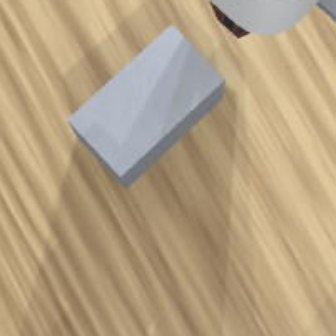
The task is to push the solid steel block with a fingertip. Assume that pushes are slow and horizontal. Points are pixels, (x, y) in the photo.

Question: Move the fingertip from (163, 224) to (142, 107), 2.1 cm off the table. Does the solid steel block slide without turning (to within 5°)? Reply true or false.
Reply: false
